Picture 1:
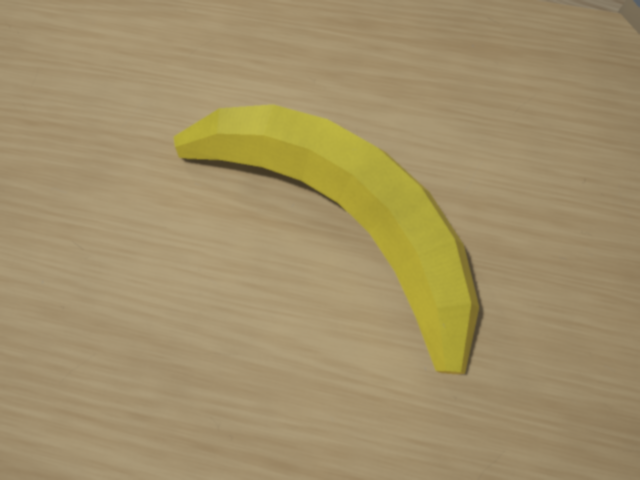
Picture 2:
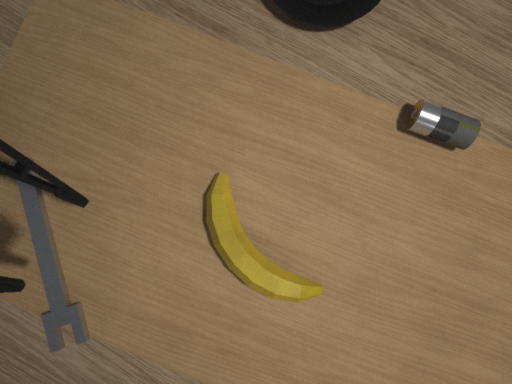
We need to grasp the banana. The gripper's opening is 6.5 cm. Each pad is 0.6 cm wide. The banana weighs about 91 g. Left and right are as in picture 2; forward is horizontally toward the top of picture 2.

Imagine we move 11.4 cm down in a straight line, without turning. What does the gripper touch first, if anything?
Nothing
